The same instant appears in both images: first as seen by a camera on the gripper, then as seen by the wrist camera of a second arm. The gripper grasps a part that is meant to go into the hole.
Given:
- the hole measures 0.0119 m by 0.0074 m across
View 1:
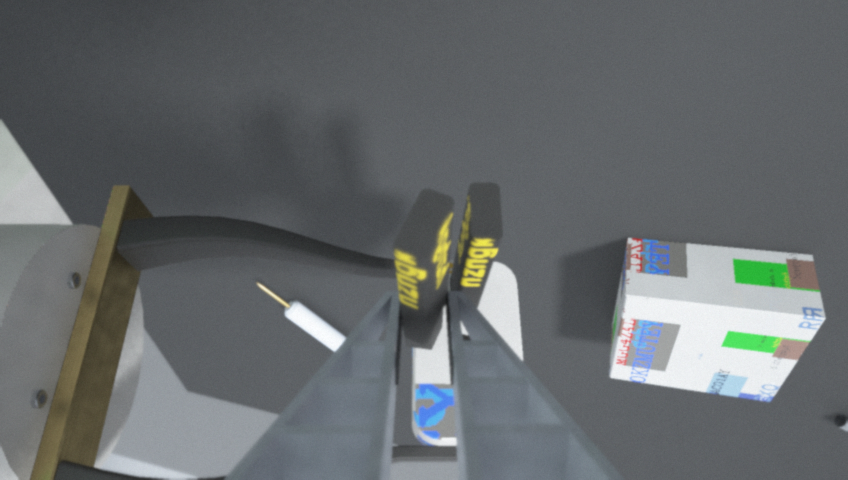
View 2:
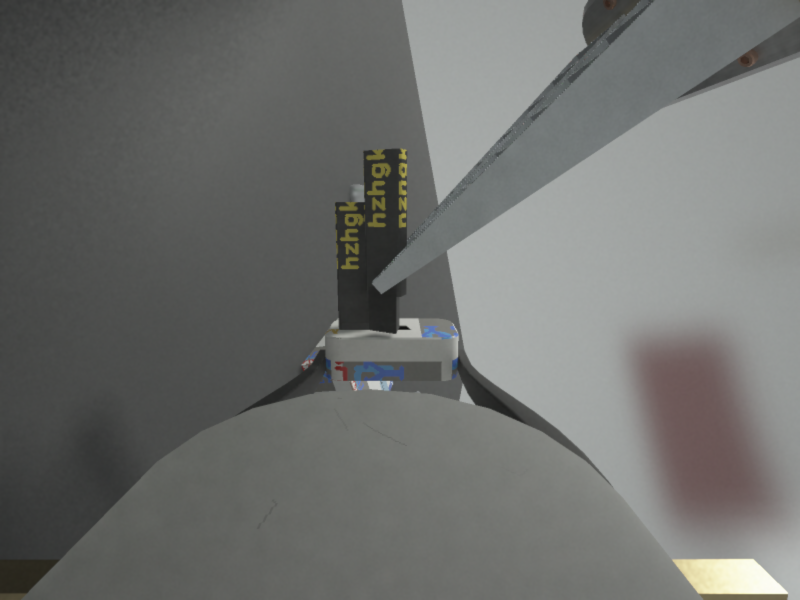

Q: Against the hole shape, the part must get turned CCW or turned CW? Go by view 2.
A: CCW
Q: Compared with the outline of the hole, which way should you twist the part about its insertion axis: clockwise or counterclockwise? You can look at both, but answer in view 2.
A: Twist it counterclockwise.
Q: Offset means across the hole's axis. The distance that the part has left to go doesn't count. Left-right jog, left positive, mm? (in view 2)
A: -4.3 mm
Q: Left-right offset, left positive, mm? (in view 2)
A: 4.3 mm
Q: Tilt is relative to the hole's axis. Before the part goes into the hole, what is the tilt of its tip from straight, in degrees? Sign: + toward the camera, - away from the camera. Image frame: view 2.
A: -3°
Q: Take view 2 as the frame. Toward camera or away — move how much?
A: 11.2 mm away from the camera.
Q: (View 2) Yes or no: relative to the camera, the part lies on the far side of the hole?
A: No
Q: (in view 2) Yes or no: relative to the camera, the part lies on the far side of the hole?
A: No
